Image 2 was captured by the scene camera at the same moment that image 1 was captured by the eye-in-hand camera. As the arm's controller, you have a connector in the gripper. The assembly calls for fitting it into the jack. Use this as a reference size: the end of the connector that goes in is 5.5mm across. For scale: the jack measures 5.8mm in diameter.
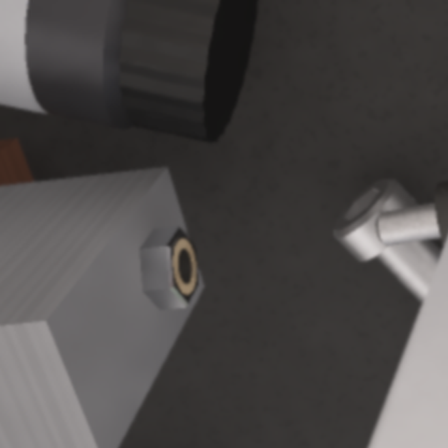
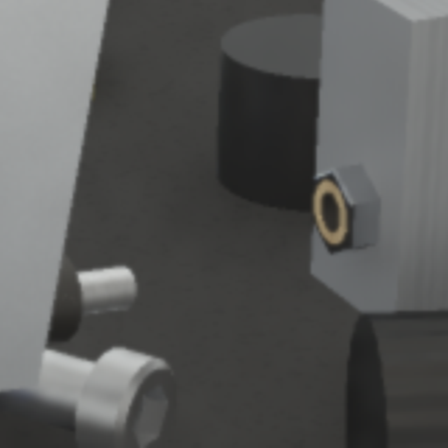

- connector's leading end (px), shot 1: [379, 229]
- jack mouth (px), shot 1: [185, 266]
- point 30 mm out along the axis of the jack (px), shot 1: [375, 245]
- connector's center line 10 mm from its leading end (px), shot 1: [439, 219]
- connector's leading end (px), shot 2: [129, 287]
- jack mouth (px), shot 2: [330, 212]
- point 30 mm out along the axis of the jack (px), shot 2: [131, 248]
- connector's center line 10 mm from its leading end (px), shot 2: [65, 296]
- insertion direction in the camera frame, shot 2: [0.84, -0.09, 0.53]
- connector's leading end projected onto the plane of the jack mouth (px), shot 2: [327, 249]
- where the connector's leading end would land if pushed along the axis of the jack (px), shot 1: [195, 250]
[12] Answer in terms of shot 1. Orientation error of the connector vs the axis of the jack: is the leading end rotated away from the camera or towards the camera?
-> away
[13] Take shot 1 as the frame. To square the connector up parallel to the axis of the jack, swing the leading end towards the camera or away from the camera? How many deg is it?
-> 8° towards
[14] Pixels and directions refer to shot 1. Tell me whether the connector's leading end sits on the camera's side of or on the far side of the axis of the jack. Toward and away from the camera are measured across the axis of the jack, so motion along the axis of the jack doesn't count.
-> far side
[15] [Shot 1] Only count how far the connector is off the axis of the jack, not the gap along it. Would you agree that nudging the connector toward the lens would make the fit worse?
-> No
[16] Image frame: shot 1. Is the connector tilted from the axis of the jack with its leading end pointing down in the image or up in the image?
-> down
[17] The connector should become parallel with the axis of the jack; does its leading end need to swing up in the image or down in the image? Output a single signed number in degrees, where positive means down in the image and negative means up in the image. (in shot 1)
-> -3
